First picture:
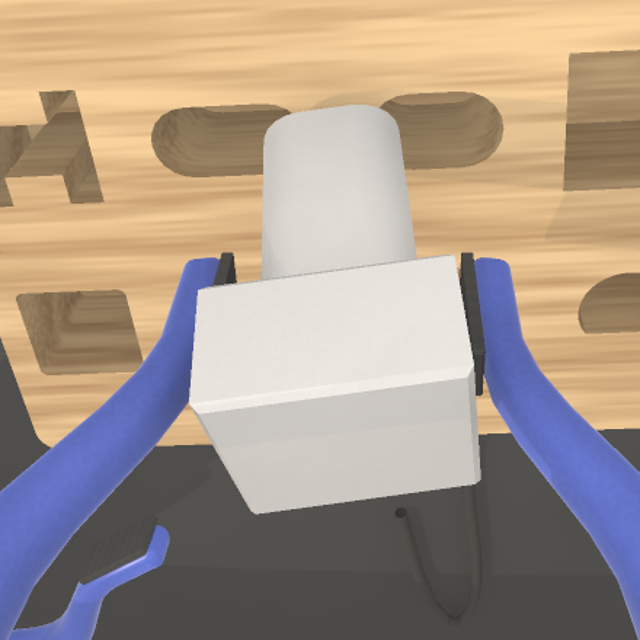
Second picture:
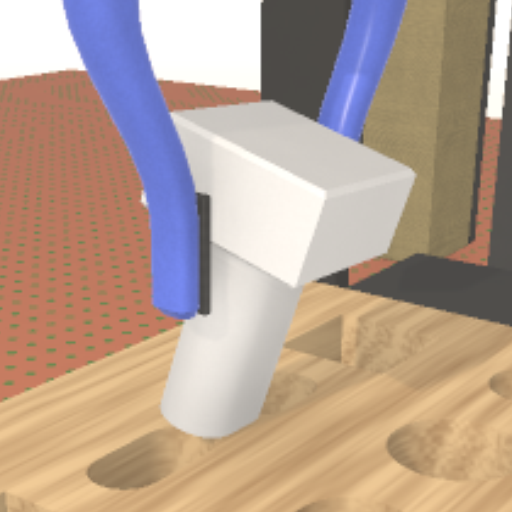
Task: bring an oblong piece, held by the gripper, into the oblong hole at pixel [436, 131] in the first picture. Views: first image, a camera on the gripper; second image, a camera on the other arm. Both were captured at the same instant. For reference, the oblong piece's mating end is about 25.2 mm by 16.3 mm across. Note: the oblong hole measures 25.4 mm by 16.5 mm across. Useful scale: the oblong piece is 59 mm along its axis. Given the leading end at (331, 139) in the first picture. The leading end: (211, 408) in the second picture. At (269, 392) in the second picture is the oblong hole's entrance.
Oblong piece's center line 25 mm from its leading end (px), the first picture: (338, 248)
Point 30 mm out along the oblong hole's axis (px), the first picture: (443, 225)
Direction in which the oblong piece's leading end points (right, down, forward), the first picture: [-0.10, -0.70, 0.71]
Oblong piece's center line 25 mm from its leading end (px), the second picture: (243, 304)
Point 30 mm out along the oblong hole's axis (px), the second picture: (270, 262)
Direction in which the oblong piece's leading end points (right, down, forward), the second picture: [-0.29, 0.82, 0.49]
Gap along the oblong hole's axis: 2.8 mm
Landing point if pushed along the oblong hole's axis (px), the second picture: (211, 420)
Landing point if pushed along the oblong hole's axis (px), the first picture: (332, 131)
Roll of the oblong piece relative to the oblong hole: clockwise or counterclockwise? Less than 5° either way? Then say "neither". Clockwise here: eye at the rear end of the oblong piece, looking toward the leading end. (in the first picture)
neither
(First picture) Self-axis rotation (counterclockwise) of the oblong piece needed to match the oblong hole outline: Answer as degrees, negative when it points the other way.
-3
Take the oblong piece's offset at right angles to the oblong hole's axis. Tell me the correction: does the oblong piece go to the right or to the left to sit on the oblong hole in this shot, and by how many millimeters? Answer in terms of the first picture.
To the right, 19.4 millimeters
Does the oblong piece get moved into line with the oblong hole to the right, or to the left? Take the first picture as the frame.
right
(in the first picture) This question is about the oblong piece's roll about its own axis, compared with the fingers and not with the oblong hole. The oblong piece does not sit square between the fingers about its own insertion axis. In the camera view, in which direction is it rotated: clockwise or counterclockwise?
Counterclockwise
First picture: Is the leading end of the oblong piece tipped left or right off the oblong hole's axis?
Left
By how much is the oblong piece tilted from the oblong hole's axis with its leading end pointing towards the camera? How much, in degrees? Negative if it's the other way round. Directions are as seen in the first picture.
16
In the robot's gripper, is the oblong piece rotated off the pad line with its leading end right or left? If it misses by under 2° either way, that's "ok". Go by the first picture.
Left
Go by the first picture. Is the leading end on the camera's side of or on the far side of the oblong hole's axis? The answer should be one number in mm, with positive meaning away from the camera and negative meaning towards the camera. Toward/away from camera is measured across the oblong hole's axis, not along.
0.7
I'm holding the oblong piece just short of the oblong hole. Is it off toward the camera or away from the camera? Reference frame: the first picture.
It's off away from the camera.
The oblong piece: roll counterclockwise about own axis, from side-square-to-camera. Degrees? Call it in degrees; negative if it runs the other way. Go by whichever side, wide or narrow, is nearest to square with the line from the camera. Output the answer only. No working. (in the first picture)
6
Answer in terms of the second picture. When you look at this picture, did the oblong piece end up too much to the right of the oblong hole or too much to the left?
left
